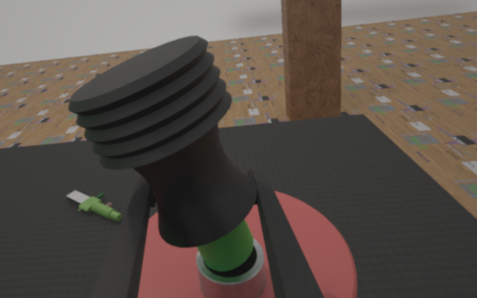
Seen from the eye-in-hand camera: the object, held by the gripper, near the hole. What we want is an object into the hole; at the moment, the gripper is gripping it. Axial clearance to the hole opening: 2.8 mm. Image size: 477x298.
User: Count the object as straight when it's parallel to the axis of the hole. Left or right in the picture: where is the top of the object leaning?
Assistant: Left
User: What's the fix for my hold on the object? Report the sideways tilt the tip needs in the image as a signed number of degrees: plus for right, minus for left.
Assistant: -17°
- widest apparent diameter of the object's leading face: 52 px
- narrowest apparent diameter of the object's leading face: 37 px
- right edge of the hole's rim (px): (256, 251)
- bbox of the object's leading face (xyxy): [205, 229, 253, 271]
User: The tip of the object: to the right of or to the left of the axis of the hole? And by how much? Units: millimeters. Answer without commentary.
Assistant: 0.0 mm
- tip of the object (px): (229, 248)
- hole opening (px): (229, 254)
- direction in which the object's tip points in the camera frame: [0.40, 0.87, 0.29]
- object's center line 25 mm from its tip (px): (201, 195)
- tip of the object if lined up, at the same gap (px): (229, 248)
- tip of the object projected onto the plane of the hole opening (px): (229, 254)
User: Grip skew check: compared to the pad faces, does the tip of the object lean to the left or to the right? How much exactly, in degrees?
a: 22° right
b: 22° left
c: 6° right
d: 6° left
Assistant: a
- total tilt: 17°
